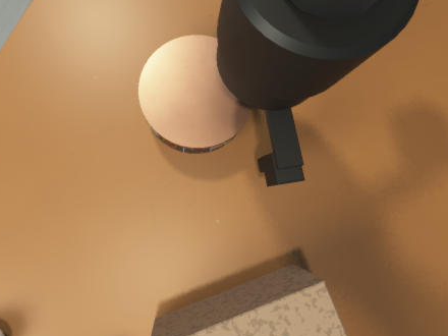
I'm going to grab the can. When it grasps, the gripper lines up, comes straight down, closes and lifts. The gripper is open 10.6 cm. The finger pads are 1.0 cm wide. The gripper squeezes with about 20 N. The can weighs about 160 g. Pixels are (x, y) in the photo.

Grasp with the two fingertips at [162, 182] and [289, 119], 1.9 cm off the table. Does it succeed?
No.
